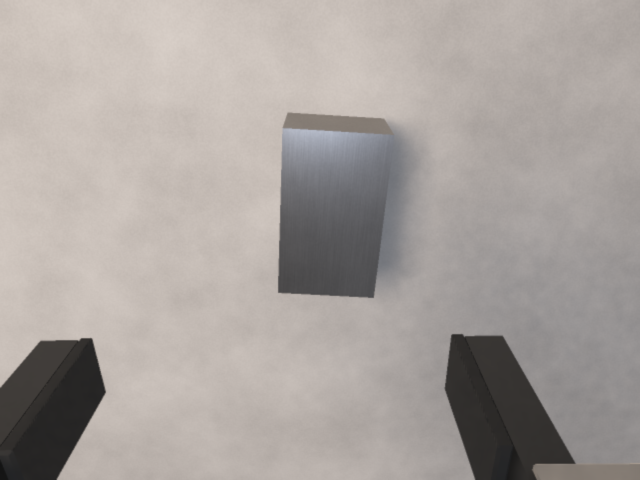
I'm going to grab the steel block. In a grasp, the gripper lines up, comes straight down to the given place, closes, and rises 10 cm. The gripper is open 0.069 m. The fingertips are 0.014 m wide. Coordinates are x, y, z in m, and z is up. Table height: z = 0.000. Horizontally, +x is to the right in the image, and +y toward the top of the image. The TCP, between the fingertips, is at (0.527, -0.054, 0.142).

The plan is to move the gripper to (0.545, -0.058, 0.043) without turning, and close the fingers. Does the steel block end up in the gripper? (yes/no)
no

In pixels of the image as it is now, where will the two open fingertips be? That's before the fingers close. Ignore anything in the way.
(253, 205) and (430, 202)

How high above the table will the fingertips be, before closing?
0.043 m

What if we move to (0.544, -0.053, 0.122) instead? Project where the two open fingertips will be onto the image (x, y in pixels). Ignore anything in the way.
(206, 307) and (497, 303)

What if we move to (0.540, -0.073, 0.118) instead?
(200, 361) and (463, 358)

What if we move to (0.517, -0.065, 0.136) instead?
(74, 388) and (387, 384)

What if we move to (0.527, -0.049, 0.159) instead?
(53, 409) and (474, 405)
